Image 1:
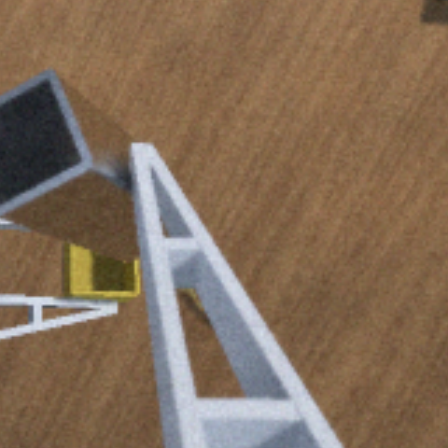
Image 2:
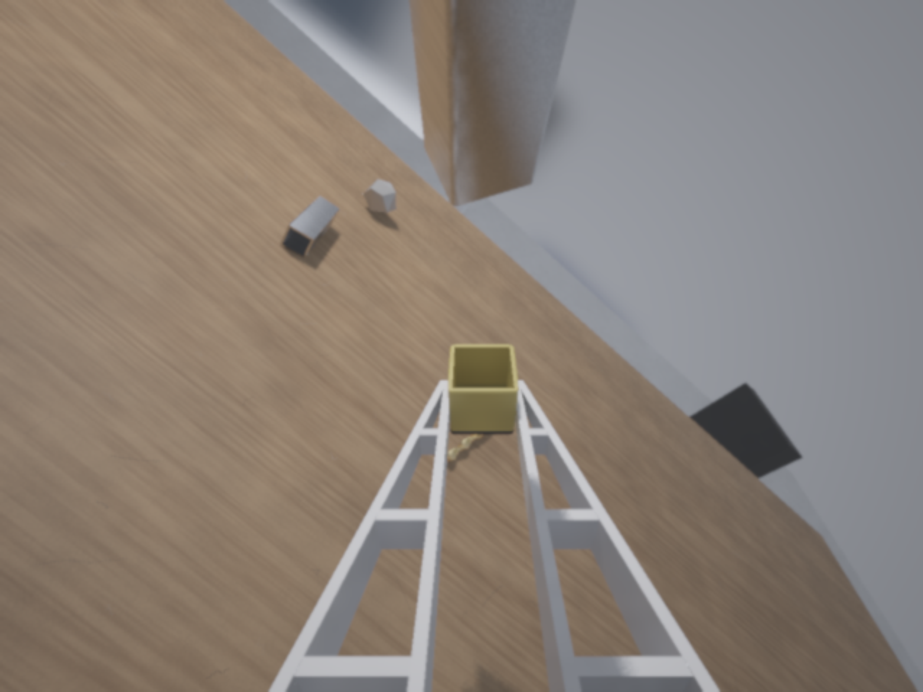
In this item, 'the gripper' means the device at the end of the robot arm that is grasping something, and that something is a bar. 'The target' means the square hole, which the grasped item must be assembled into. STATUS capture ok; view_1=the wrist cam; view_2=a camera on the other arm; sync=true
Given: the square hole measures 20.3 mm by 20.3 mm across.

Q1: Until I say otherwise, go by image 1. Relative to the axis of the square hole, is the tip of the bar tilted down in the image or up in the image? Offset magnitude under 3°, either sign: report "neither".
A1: neither
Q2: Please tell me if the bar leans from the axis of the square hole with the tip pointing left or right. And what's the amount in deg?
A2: 28° right
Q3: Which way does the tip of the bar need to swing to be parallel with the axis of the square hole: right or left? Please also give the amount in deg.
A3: 28° left
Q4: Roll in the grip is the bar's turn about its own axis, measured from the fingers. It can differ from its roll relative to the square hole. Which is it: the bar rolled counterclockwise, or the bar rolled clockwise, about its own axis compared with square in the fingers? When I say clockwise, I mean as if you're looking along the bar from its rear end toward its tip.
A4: counterclockwise
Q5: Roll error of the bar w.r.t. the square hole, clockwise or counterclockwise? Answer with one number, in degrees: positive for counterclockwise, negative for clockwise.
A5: +22
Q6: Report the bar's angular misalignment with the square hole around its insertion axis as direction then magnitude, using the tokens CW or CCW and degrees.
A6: CCW 22
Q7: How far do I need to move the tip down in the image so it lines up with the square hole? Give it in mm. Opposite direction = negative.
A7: +2.3
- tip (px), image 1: (142, 211)
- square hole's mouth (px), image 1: (104, 259)
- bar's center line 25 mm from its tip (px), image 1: (110, 192)
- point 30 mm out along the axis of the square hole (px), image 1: (119, 244)
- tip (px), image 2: (477, 163)
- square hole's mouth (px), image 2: (482, 366)
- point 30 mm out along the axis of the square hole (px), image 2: (484, 293)
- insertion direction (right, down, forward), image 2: [0.00, 0.76, 0.65]
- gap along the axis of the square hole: 65.7 mm
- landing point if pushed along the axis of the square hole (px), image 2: (476, 366)
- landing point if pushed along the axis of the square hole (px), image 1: (104, 252)
